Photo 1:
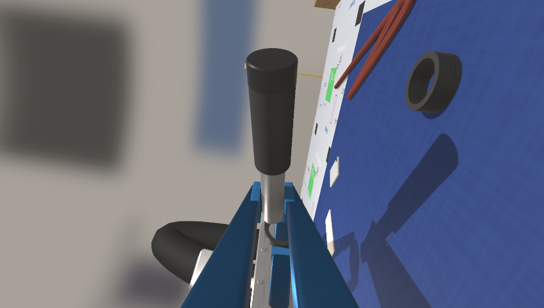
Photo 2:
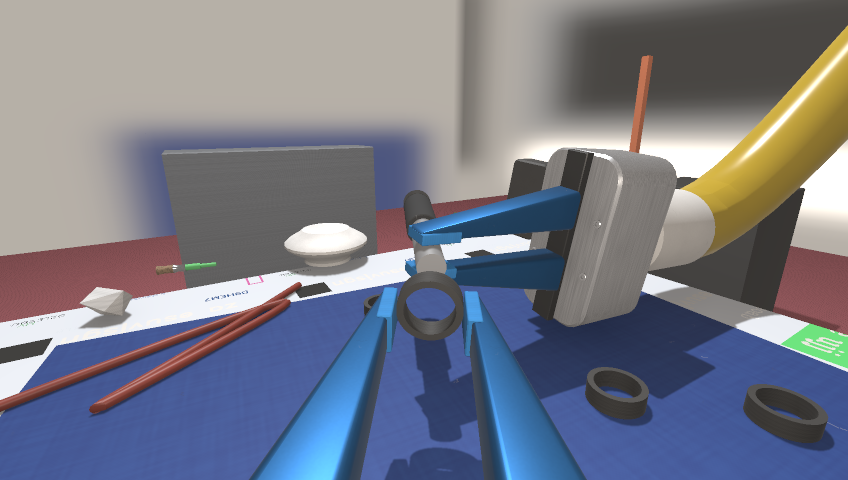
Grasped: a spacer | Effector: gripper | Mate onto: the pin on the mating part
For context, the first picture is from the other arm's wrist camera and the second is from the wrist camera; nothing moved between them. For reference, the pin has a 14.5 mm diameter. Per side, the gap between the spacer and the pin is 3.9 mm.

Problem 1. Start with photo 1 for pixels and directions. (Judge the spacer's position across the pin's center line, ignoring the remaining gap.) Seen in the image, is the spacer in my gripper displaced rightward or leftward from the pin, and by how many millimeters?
Rightward, 7.6 mm

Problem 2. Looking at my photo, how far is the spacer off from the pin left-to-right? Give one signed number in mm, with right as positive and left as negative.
+7.6 mm

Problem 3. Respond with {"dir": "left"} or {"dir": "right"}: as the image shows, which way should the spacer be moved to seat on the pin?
{"dir": "left"}

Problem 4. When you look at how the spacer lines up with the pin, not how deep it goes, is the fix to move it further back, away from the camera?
No

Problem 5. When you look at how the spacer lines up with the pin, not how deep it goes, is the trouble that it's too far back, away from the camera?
Yes

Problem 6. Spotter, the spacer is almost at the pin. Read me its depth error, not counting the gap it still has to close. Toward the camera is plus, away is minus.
-1.3 mm

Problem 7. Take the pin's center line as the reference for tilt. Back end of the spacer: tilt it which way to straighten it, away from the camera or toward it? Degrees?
Toward the camera, 9°

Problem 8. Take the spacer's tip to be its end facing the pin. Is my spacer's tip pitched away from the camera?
No.

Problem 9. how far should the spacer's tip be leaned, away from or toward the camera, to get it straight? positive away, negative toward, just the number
+9°
